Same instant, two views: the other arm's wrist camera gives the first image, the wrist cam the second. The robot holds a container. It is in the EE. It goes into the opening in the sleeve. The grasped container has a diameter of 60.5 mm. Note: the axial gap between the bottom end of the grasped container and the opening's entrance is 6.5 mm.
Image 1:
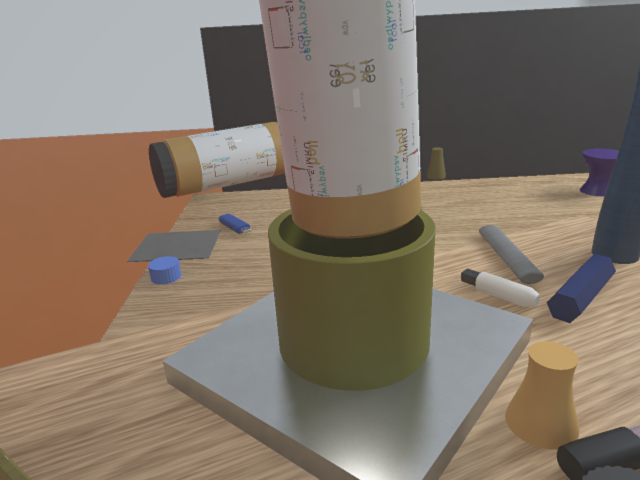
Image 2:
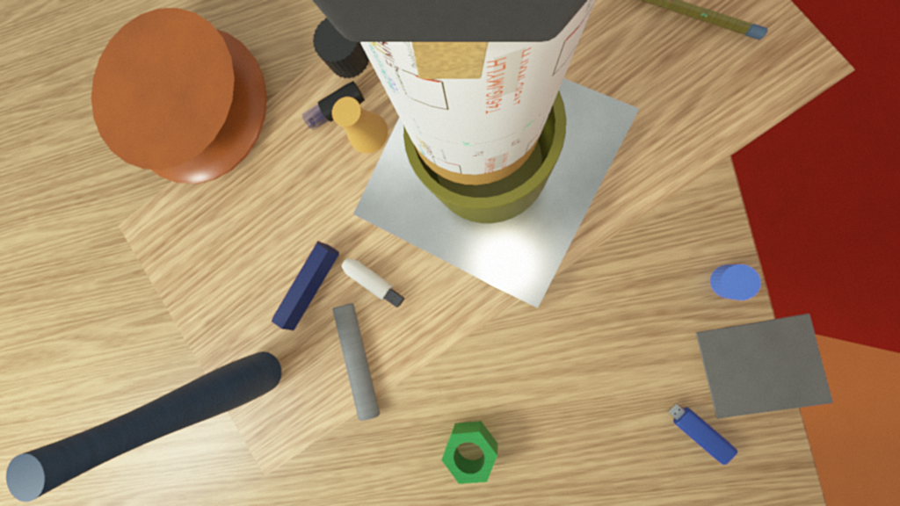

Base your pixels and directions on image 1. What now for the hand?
Swing the container's tail end 3.7° right, pivoting on its leading end. Then push it straight in.
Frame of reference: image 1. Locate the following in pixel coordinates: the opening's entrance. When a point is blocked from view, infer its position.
[350, 224]
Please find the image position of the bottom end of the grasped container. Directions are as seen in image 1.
[356, 212]
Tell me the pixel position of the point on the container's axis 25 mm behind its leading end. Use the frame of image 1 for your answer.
[351, 161]
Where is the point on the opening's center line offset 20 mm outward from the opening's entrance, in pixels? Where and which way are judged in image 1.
[349, 184]
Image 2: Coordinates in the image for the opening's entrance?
[481, 127]
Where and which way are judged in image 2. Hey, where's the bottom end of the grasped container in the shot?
[475, 122]
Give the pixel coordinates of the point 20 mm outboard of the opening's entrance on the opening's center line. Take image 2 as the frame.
[479, 109]
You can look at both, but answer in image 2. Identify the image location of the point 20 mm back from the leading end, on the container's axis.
[474, 102]
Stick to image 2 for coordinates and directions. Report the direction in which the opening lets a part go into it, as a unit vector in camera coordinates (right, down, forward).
[0.15, 0.03, 0.99]
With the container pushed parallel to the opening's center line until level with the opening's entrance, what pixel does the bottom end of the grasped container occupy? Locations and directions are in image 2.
[476, 127]
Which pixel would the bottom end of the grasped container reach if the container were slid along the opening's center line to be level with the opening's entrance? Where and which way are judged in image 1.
[356, 224]
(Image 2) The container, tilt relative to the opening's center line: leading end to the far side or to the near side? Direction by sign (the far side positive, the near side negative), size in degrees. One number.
-1.0
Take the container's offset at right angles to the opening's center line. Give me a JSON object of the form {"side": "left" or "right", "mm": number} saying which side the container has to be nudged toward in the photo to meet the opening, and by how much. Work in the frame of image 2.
{"side": "right", "mm": 2.7}
